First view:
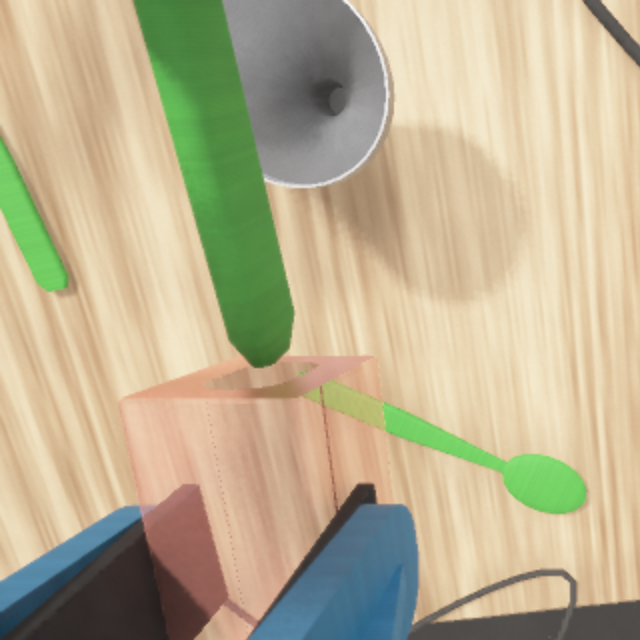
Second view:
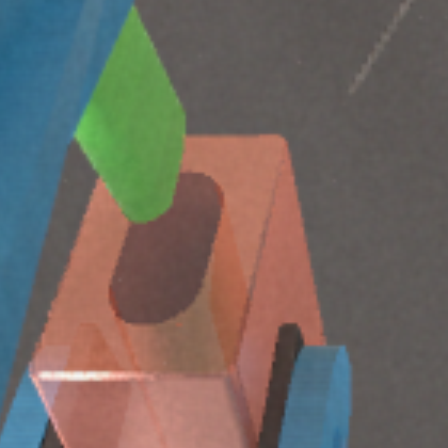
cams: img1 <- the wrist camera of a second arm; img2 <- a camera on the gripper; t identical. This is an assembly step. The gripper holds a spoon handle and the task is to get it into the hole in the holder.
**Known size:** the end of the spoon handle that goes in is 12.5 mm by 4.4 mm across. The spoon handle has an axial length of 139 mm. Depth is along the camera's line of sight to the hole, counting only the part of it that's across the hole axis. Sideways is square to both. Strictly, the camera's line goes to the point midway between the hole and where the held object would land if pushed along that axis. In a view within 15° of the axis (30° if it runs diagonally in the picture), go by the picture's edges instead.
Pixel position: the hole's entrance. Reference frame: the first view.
x=264, y=374
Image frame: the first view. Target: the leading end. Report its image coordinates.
x=271, y=356
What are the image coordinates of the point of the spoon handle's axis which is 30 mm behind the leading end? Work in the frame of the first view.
x=201, y=83
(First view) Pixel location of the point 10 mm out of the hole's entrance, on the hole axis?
x=250, y=284
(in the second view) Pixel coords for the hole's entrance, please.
x=168, y=244
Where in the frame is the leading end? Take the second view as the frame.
x=164, y=178
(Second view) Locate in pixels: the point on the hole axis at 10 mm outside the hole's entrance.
x=149, y=181
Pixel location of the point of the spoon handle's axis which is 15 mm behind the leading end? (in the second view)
x=126, y=108
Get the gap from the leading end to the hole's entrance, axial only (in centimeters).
0.1 cm
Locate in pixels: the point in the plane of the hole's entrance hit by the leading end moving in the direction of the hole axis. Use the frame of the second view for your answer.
x=166, y=184
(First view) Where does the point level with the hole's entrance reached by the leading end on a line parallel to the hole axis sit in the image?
x=272, y=363
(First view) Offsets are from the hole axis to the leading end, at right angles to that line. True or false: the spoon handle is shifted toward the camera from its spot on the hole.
False
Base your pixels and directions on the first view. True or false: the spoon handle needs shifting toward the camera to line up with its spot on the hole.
True
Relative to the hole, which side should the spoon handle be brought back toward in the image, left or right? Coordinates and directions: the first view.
Left
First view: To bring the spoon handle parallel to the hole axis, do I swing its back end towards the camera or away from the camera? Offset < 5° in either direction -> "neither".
Away
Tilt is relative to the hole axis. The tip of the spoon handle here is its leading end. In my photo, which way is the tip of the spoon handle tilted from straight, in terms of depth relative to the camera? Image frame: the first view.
Away from the camera
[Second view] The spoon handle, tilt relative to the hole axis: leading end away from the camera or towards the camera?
Away
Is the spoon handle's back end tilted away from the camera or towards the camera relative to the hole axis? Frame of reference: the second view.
Towards
